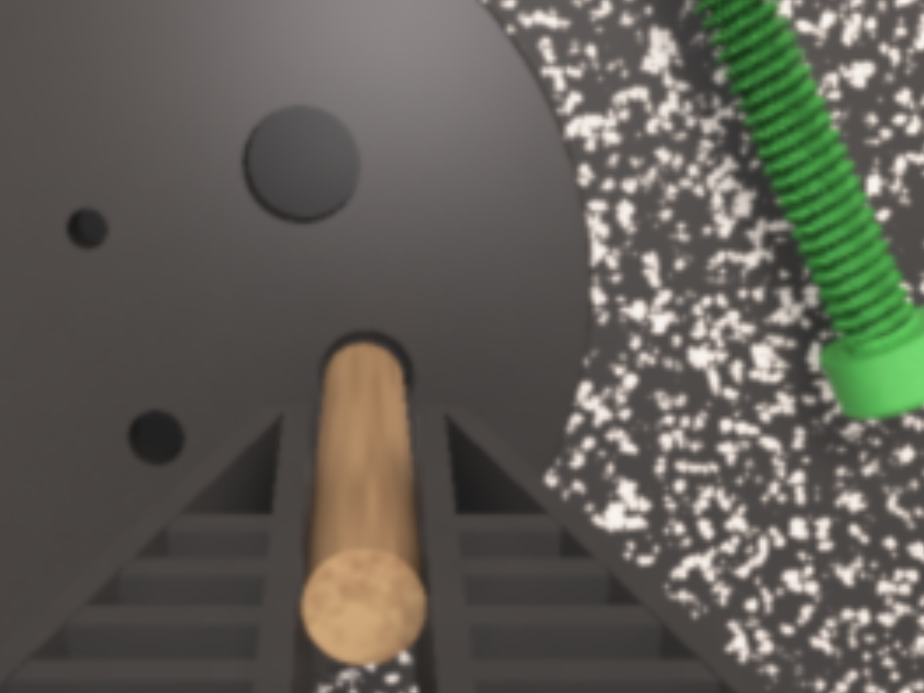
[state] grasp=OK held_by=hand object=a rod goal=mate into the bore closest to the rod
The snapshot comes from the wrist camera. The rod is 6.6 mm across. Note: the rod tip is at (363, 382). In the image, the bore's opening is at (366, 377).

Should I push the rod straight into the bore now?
Yes. It's lined up and straight, so push it straight in.
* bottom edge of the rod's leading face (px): (363, 420)
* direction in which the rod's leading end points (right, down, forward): [0.00, -0.21, 0.98]
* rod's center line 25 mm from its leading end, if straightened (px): (352, 458)
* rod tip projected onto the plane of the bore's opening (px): (364, 378)
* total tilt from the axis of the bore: 2.3°
